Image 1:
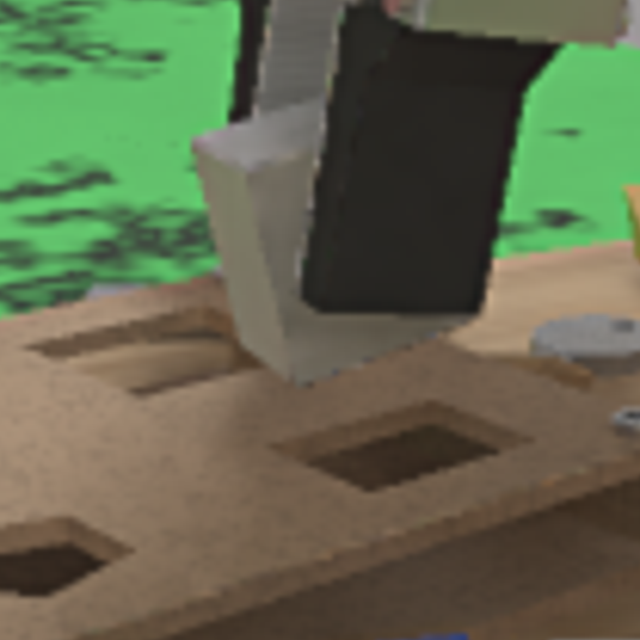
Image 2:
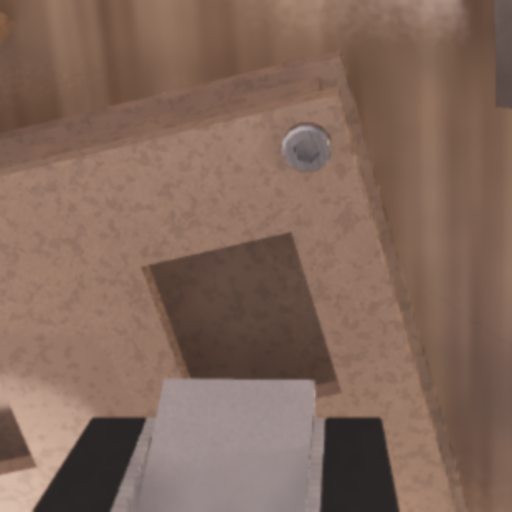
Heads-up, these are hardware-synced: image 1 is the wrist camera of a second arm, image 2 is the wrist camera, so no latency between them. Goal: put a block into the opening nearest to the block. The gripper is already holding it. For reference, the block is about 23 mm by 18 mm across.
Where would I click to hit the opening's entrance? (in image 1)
(403, 443)
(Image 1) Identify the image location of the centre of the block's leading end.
(360, 336)
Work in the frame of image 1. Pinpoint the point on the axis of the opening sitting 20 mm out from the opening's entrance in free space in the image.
(404, 287)
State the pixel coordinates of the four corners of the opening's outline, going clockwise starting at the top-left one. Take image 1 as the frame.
(263, 446), (432, 398), (539, 440), (370, 493)
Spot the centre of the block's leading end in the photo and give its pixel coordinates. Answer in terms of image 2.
(245, 439)
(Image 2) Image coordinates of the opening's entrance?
(243, 331)
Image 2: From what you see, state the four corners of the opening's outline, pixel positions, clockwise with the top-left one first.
(140, 266), (291, 231), (341, 393), (198, 424)
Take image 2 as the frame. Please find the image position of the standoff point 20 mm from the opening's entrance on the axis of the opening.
(227, 421)
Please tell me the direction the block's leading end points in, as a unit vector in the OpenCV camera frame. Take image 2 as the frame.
[0.01, -0.56, 0.83]
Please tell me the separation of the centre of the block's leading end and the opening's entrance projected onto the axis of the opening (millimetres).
15.1 mm
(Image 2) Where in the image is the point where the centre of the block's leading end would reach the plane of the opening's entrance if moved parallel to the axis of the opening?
(256, 370)
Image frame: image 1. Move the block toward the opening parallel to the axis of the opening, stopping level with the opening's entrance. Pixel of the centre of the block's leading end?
(359, 455)
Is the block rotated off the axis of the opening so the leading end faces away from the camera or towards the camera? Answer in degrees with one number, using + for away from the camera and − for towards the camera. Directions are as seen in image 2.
-13
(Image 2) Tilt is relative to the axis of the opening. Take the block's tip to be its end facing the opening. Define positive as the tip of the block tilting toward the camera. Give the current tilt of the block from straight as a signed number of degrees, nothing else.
13
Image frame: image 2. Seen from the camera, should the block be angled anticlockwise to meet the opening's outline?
Yes
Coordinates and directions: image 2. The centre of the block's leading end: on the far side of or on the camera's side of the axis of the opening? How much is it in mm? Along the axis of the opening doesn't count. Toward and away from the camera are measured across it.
Far side, 5.9 mm
